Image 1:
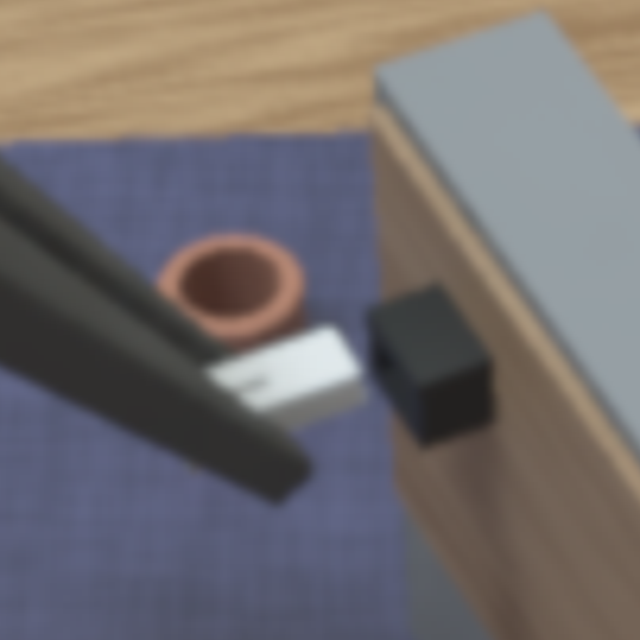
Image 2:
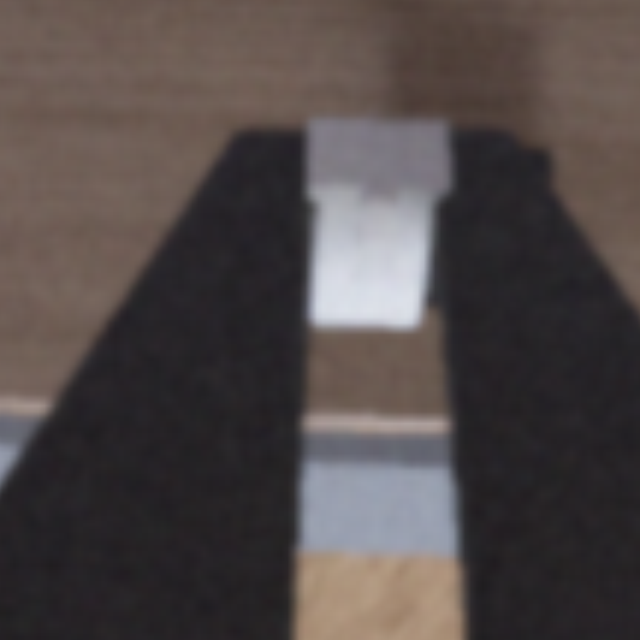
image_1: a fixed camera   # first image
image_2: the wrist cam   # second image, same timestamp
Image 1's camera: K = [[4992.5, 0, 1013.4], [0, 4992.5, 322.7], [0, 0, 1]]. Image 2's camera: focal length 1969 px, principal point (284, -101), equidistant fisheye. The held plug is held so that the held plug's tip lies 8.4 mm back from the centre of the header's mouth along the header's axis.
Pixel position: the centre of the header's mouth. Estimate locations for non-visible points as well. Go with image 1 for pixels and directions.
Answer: (393, 379)
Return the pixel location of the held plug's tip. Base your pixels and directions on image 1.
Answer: (348, 365)
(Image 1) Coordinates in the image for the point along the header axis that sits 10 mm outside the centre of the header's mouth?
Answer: (309, 410)
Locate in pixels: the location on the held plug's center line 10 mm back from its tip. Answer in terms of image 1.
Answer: (260, 396)
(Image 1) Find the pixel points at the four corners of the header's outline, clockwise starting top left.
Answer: (376, 338), (409, 386), (411, 421), (378, 372)
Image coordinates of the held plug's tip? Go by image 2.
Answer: (364, 296)
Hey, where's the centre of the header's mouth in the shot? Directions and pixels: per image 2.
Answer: (470, 200)
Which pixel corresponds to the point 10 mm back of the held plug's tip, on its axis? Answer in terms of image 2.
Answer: (371, 229)
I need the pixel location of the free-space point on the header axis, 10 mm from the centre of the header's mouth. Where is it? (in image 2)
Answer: (477, 136)
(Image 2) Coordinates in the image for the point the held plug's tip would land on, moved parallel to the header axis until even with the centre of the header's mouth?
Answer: (363, 345)
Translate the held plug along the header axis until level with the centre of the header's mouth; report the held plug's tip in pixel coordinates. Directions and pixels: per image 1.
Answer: (421, 339)
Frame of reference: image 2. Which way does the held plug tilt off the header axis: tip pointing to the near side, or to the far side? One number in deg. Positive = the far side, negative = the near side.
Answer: -1.3
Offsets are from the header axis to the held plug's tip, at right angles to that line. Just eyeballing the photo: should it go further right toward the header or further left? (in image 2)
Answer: It should go further right.
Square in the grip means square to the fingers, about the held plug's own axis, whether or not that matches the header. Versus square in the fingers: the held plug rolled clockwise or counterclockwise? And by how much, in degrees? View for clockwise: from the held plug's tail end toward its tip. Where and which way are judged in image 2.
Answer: 0.0°
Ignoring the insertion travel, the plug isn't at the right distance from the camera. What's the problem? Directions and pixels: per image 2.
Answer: It's too close to the camera.
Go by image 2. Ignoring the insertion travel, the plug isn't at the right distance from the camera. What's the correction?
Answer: Move it farther from the camera.
